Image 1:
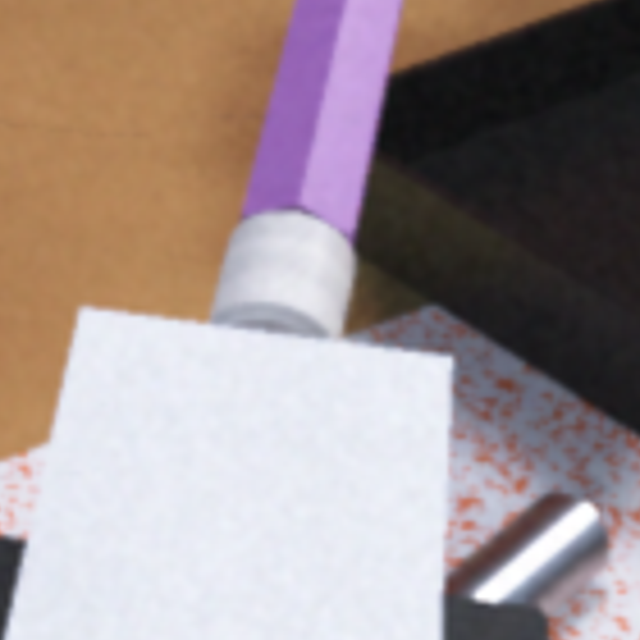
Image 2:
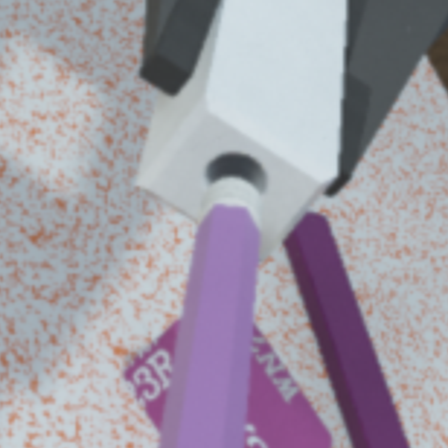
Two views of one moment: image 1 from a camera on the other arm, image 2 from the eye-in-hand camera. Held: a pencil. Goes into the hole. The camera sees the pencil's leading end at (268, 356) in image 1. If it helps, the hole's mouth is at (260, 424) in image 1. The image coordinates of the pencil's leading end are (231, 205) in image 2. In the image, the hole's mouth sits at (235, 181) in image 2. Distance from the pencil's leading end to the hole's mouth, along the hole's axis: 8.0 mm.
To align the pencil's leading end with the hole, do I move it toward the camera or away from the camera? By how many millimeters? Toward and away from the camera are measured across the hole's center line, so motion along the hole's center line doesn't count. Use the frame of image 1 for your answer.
0.0 mm

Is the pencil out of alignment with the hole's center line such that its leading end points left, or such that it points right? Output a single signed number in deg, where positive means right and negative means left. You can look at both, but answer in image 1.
-4

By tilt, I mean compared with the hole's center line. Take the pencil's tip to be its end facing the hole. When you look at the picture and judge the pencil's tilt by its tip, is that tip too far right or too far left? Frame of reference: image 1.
The tip is too far left.

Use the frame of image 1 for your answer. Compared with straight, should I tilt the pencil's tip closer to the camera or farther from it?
Closer to the camera.

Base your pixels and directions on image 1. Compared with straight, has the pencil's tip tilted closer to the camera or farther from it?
Farther from the camera.
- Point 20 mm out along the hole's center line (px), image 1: (281, 262)
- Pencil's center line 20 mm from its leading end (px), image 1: (309, 176)
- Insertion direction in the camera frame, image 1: [-0.07, 0.58, -0.81]
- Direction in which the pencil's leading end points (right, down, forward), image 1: [-0.16, 0.70, -0.70]
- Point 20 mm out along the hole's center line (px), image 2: (225, 243)
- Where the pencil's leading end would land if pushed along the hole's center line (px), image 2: (235, 181)
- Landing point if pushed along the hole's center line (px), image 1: (259, 424)

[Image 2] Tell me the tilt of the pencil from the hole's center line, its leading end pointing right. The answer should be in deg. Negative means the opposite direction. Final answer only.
-1
